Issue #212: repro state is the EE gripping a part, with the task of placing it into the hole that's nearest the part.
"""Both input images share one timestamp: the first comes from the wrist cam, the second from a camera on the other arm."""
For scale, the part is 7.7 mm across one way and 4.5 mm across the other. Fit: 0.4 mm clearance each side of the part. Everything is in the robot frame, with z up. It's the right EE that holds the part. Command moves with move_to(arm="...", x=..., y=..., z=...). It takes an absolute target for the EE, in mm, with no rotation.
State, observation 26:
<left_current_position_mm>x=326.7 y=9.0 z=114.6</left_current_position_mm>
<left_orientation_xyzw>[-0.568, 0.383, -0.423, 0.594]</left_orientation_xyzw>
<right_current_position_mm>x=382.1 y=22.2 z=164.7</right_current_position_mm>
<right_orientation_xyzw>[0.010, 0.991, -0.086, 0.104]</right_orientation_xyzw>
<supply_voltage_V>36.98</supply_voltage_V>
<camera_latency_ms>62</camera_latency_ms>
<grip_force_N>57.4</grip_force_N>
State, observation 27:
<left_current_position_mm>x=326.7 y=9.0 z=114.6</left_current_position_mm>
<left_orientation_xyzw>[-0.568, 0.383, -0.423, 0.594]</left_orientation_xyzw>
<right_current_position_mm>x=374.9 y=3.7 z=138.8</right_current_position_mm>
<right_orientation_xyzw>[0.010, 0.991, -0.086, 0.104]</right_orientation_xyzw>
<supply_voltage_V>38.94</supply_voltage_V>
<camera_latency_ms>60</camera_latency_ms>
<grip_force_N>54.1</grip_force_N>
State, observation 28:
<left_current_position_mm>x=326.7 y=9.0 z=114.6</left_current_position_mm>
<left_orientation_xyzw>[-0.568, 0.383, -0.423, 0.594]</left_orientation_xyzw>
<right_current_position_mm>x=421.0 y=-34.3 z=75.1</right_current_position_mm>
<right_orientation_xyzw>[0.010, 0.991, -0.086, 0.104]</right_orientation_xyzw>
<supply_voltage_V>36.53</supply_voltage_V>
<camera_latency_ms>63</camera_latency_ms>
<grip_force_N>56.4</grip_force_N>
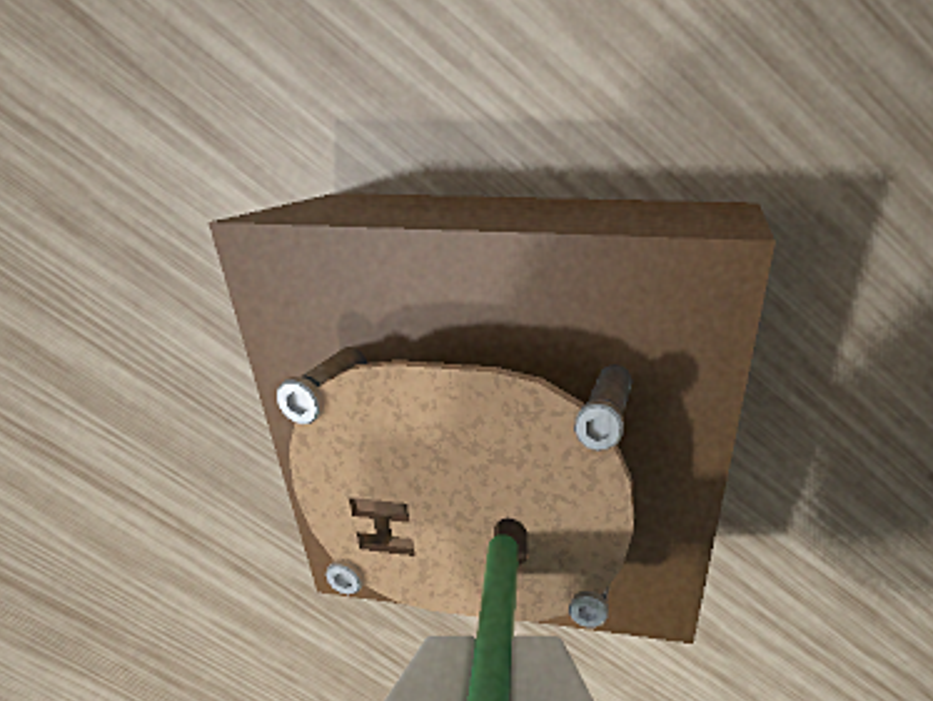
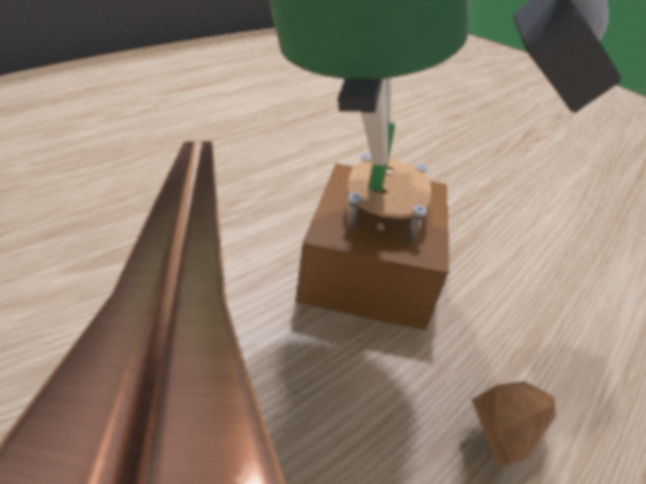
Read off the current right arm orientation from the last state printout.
[0.010, 0.991, -0.086, 0.104]
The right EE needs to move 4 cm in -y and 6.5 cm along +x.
move_to(arm="right", x=486.0, y=-74.3, z=75.1)
